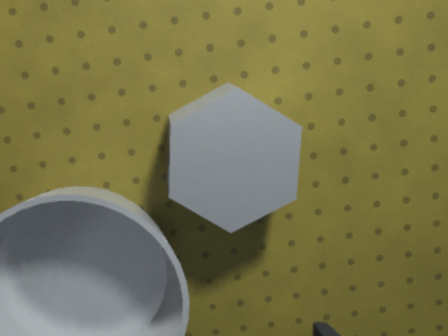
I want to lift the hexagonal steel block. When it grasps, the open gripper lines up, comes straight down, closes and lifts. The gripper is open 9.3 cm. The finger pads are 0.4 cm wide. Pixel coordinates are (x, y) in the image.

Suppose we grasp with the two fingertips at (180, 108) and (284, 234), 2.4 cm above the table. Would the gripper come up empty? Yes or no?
No
